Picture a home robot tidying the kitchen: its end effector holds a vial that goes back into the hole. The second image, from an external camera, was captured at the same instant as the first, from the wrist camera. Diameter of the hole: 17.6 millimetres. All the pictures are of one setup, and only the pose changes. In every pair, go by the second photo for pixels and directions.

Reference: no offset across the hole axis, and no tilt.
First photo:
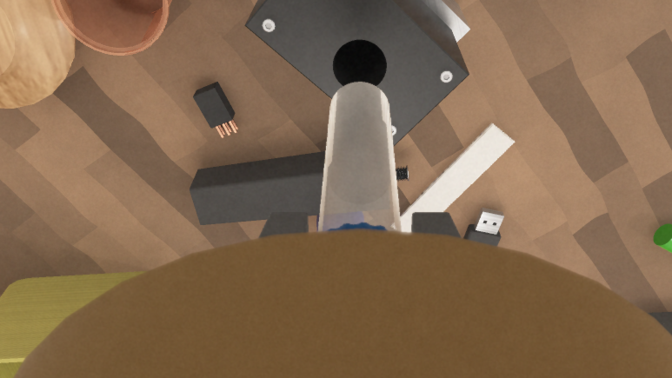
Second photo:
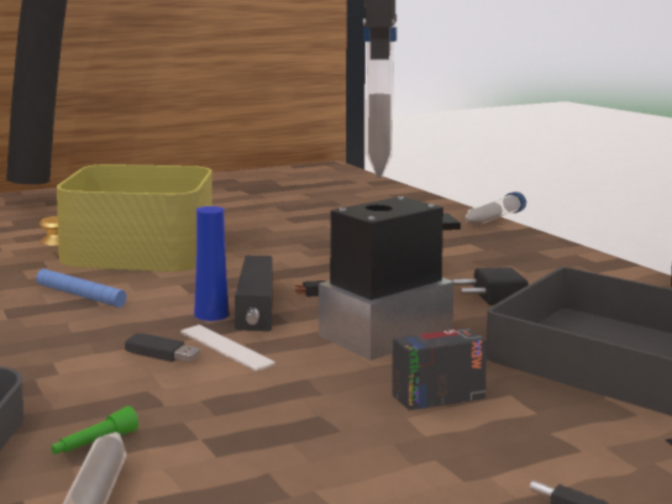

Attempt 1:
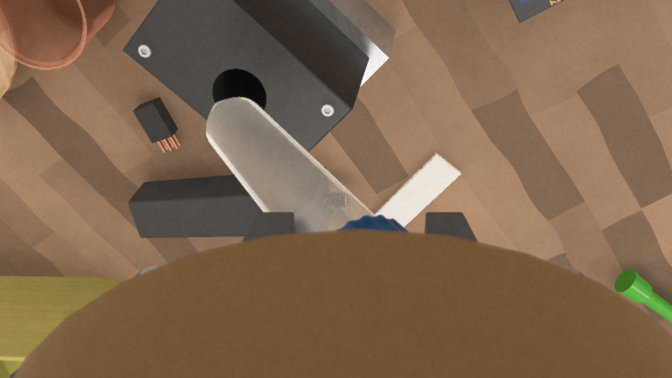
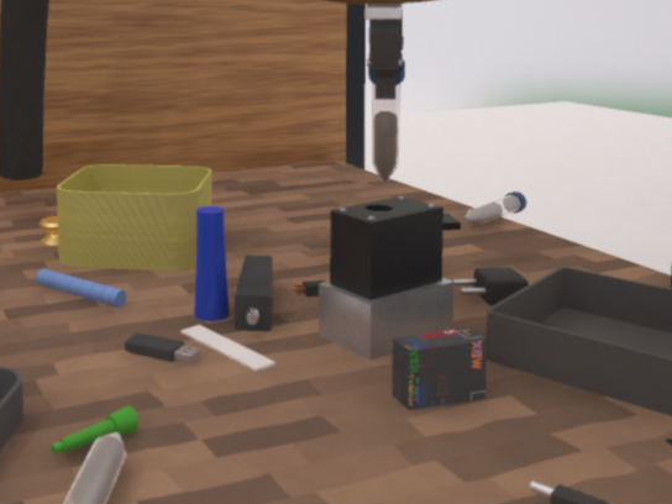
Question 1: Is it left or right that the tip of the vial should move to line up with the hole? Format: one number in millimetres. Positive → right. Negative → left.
-3.6
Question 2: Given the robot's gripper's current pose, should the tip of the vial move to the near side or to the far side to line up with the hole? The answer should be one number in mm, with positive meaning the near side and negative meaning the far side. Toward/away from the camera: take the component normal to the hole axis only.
-0.1
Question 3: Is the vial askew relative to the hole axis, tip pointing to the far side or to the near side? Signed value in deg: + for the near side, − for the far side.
-35
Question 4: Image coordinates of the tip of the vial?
(384, 179)

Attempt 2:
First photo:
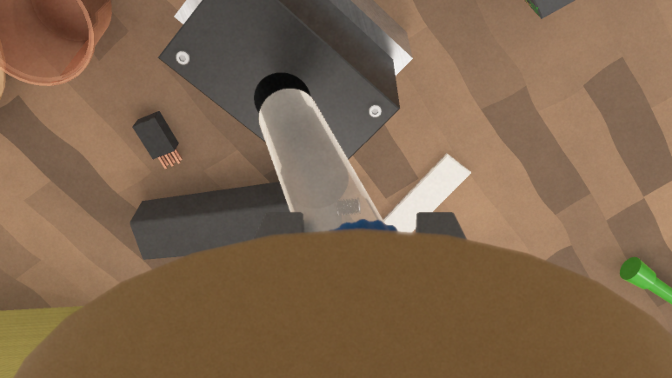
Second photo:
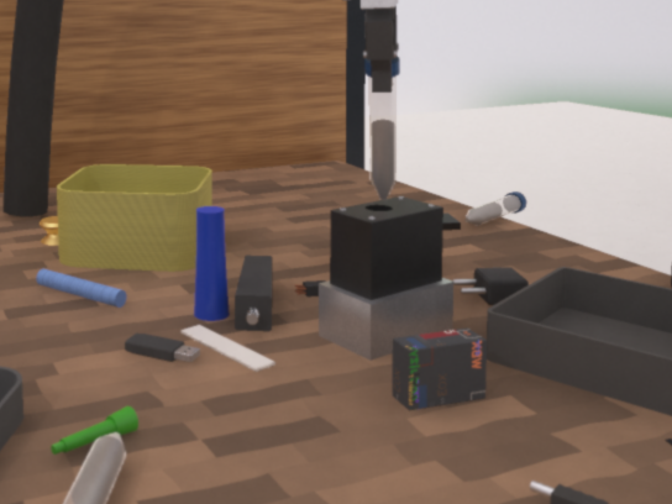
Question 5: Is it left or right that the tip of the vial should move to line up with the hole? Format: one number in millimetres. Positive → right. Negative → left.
-2.9
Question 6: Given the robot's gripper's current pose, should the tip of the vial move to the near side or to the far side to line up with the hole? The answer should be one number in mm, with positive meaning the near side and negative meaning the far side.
-0.1
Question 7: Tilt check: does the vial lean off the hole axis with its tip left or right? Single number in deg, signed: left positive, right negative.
-1
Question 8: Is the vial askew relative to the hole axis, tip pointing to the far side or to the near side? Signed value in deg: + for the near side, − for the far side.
-15
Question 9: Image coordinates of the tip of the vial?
(383, 199)

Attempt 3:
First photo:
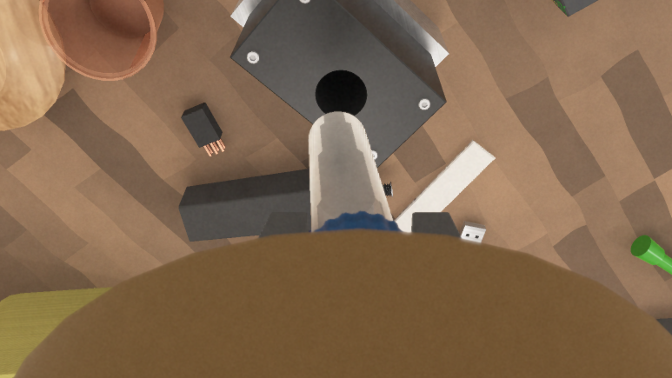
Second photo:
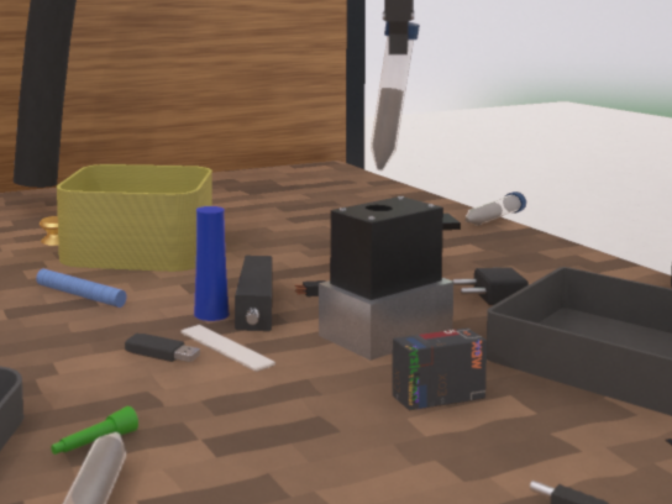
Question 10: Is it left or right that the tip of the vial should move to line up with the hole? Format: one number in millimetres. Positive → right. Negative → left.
-0.3
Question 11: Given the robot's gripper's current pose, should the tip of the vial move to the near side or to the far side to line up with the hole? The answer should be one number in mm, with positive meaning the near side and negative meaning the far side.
1.6
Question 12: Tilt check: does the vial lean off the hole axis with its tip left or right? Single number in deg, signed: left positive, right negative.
8
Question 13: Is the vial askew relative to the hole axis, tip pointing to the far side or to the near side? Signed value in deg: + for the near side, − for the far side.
-4
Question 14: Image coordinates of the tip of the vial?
(379, 170)

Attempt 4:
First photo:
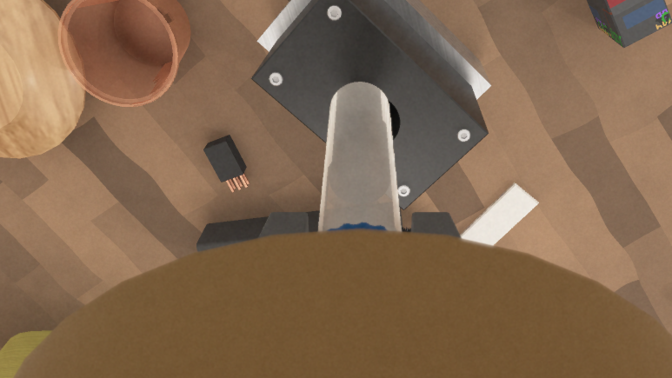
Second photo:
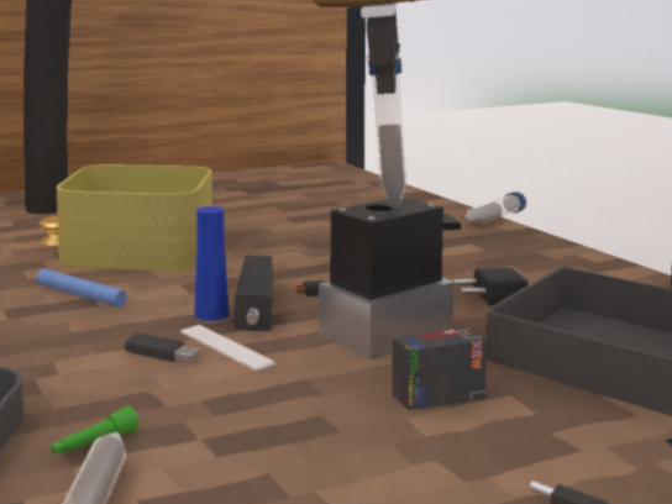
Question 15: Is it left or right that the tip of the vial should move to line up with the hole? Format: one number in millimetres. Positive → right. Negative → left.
-10.4
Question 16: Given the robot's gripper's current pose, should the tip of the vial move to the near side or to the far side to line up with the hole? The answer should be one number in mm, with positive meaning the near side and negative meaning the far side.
3.3
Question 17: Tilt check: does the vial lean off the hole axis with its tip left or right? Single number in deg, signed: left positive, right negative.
-5
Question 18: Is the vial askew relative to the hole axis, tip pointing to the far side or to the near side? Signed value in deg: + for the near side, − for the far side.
-2
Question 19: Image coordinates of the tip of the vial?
(395, 206)
